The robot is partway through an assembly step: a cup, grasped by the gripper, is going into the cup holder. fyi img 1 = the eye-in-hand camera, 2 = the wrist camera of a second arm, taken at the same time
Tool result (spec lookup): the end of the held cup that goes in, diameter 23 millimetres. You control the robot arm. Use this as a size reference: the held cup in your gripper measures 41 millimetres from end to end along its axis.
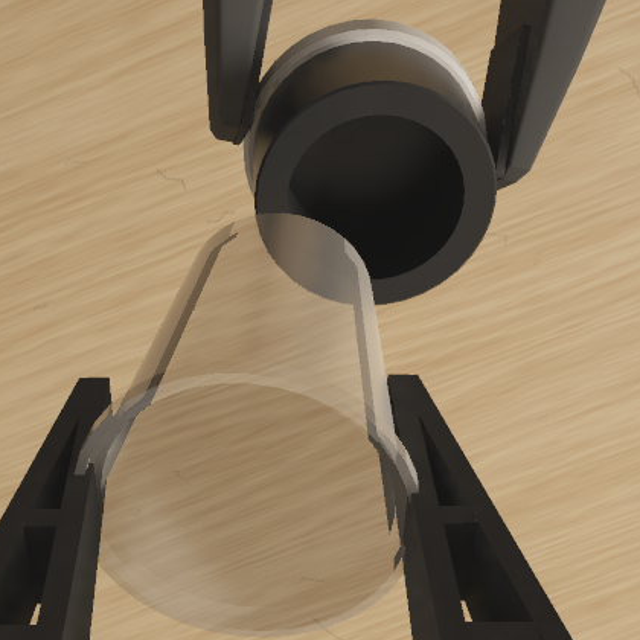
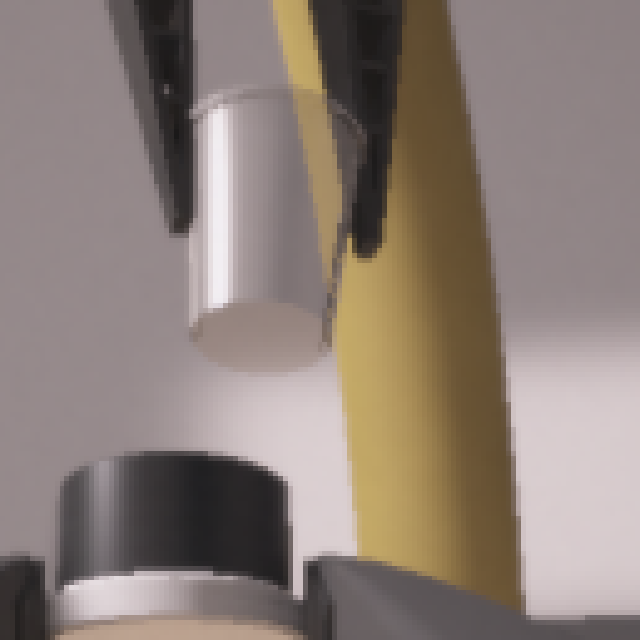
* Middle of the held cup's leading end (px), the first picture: (279, 296)
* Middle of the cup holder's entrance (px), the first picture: (375, 200)
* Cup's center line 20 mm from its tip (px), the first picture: (264, 389)
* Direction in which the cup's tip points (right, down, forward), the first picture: [0.12, -0.62, 0.78]
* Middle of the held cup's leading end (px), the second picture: (261, 338)
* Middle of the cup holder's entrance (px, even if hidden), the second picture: (174, 494)
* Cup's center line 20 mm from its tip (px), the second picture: (268, 241)
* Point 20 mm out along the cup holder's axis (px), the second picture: (174, 374)
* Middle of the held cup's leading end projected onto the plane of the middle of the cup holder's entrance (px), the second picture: (267, 500)
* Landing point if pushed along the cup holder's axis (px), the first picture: (274, 202)

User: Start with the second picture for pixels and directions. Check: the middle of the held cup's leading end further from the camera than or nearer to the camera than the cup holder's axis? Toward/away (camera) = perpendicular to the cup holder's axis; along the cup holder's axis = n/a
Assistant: Further

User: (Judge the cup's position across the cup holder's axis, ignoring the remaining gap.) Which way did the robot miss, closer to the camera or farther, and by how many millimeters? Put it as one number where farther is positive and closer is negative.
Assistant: +3.7 mm

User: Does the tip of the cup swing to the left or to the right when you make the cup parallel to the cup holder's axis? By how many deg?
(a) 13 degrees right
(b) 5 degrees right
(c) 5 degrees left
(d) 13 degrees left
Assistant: b

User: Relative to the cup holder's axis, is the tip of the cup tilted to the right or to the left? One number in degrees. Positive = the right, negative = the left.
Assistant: -5

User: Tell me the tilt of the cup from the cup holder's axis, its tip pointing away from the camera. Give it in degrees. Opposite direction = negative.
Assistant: -4

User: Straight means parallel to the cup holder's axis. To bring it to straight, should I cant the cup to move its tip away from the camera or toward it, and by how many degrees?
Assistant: Tip away from the camera, 4°

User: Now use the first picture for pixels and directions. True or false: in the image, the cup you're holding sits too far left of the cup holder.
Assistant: True

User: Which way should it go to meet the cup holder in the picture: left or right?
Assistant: Right
